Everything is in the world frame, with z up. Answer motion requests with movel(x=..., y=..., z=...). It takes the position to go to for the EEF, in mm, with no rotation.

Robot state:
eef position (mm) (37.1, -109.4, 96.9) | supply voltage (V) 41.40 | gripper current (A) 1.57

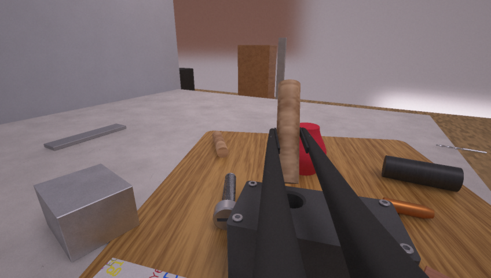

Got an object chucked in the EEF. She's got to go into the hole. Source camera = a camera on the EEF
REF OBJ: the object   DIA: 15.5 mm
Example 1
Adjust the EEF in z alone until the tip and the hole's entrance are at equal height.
movel(x=37.1, y=-109.4, z=86.4)
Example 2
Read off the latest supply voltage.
41.40 V
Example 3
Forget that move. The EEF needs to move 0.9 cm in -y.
movel(x=37.1, y=-118.4, z=96.9)
